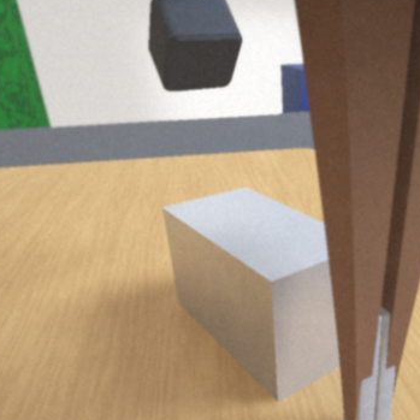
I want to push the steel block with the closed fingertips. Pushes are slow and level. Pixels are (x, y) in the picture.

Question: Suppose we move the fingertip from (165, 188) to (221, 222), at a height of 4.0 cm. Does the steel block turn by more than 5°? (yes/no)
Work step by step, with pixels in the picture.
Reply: In the picture, it goes mostly right.
The center of mass is at (259, 278). Projected to the push's height, it's at (256, 243).
The push's line passes through the center of mass.
Pushing right, through the center of mass, slides it with almost no turn.
Answer: no
